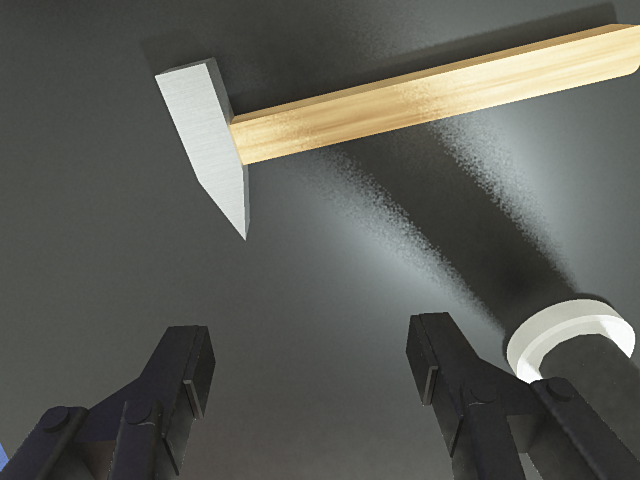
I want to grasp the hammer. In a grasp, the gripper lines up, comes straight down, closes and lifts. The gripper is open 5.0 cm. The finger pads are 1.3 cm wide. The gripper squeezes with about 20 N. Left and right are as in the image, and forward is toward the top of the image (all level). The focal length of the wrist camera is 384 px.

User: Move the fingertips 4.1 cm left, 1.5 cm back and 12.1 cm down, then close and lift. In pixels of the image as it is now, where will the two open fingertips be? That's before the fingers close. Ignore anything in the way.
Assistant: (179, 197) and (273, 193)

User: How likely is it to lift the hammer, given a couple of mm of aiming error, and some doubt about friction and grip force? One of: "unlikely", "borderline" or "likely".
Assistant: borderline

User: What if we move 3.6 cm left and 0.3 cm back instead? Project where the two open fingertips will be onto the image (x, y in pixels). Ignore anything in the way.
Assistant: (70, 358) and (268, 347)

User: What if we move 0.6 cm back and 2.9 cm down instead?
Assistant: (231, 290) and (383, 282)

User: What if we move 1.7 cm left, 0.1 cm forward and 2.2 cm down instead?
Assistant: (169, 289) and (336, 281)

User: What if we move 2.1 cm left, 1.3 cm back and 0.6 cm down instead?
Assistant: (146, 363) and (323, 353)

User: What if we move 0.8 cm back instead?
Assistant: (215, 365) and (402, 355)

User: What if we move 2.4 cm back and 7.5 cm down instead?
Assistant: (250, 258) and (360, 253)

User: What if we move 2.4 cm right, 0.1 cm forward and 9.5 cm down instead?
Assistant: (302, 186) and (409, 182)

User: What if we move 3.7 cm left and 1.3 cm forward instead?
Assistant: (42, 311) and (258, 300)
